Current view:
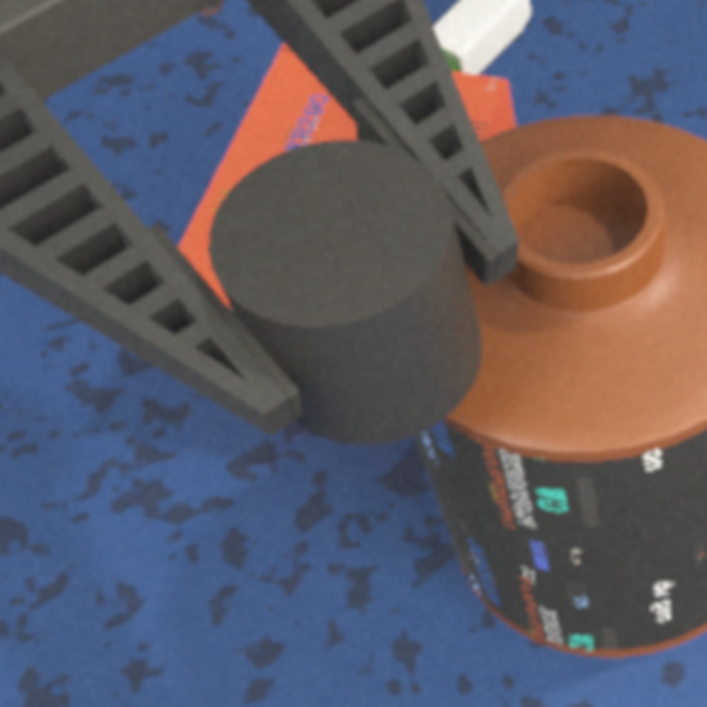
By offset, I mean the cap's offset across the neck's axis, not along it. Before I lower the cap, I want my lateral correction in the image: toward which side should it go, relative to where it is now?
The right.

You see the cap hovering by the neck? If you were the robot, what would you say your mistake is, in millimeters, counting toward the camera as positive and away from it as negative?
+21.9 mm
